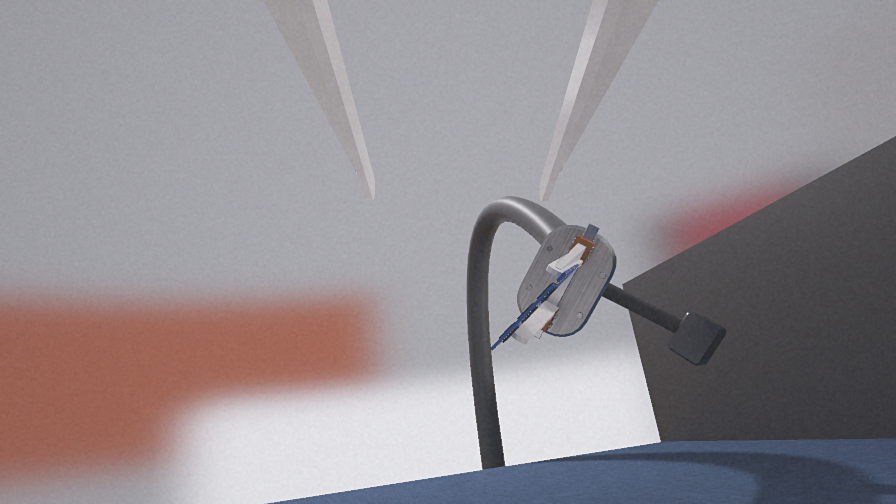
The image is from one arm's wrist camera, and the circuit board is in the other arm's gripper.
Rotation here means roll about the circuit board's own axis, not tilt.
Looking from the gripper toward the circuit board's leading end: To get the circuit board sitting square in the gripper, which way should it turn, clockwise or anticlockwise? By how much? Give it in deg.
Clockwise, 15.4°
